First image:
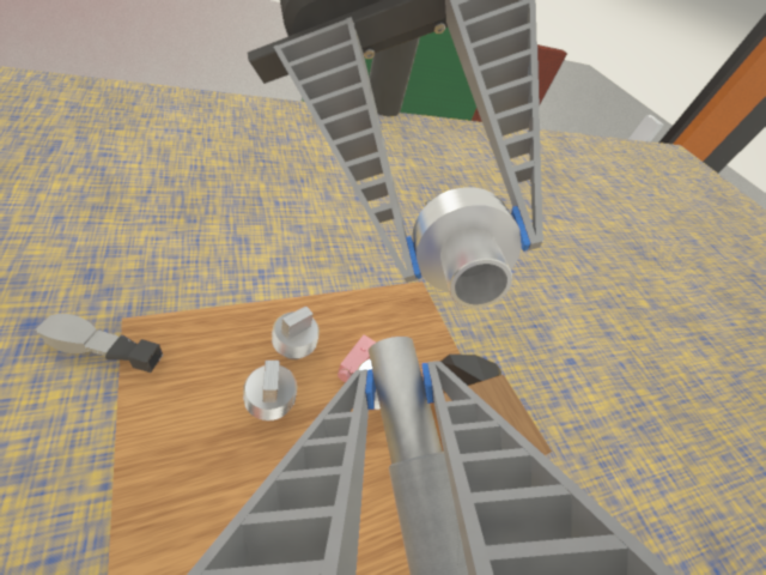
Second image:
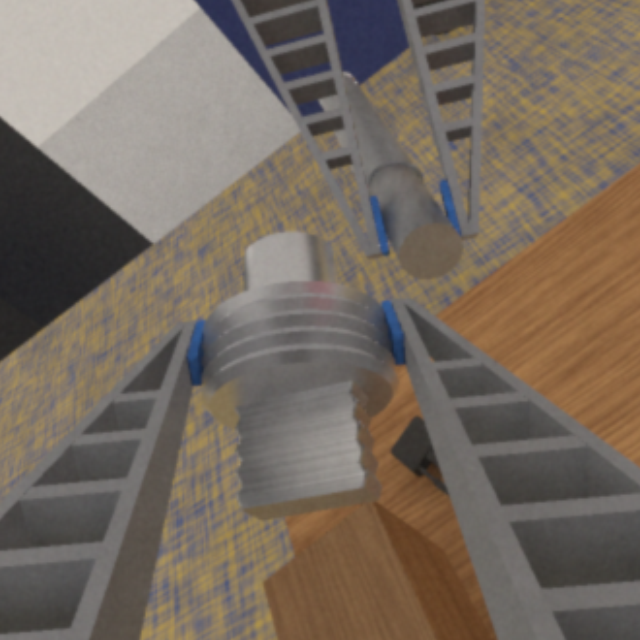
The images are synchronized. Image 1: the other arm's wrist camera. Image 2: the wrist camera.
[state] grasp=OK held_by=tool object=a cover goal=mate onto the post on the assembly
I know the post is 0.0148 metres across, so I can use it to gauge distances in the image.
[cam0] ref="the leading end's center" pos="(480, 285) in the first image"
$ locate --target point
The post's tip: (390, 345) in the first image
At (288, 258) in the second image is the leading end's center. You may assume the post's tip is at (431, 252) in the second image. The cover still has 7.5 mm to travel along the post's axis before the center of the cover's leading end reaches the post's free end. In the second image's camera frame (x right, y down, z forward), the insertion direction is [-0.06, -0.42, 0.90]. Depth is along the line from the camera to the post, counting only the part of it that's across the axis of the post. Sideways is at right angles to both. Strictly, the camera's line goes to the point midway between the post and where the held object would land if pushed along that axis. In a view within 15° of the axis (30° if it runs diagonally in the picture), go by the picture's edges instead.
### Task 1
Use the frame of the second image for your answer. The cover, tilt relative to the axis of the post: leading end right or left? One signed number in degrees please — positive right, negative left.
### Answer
9
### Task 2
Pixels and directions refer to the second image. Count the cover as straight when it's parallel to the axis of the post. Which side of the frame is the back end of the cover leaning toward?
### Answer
Left
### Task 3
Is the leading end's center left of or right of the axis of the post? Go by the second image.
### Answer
Left
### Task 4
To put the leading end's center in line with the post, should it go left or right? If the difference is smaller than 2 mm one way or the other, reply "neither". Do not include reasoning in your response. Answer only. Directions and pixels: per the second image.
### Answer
Right
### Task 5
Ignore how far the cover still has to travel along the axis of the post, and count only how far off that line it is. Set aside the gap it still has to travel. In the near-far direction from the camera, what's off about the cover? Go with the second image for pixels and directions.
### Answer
It's too near the camera.
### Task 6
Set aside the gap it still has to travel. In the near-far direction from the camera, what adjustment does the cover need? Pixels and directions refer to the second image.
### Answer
Move it farther from the camera.
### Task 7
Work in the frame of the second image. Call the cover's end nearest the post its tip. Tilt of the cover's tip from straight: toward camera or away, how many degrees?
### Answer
Toward, 22°
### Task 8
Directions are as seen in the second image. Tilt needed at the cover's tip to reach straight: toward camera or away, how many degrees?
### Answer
Away, 22°
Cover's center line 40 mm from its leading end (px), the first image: (455, 219)
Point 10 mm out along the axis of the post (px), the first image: (383, 318)
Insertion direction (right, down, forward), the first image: [0.21, 0.86, -0.47]
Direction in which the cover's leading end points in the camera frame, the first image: [0.04, 0.63, -0.77]
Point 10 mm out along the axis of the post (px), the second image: (445, 275)
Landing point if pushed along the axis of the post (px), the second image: (285, 241)
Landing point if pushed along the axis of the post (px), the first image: (489, 306)
